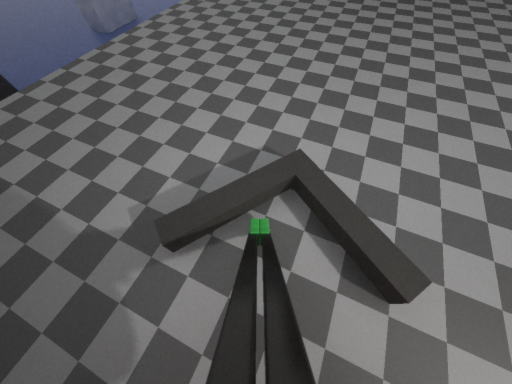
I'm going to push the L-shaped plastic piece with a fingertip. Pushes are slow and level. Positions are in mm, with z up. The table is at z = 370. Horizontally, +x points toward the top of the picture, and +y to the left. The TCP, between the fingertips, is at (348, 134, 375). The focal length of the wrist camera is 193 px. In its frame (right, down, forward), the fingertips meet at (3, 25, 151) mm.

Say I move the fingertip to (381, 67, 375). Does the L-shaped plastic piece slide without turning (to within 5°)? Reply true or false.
true
